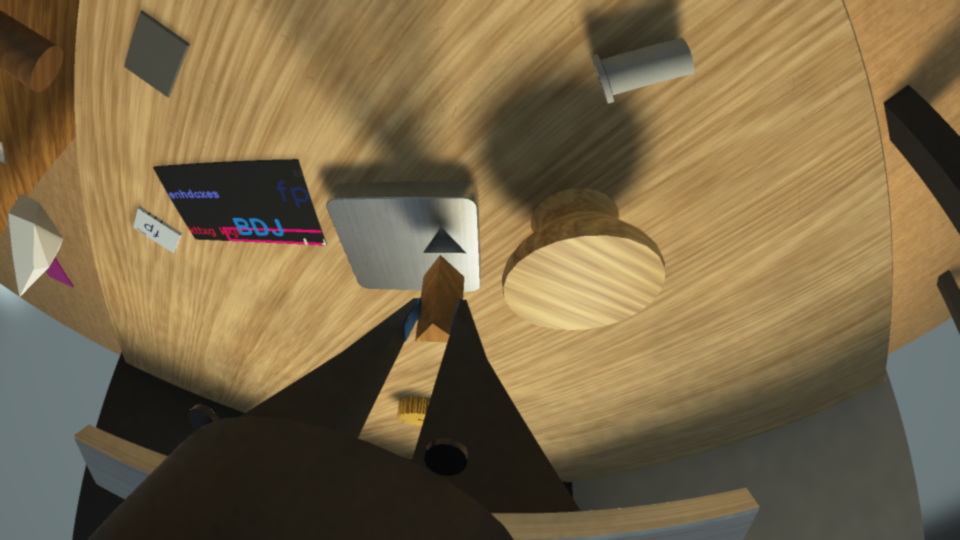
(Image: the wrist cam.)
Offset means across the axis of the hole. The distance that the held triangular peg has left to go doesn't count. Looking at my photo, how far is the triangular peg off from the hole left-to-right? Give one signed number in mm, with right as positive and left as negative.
+0.9 mm
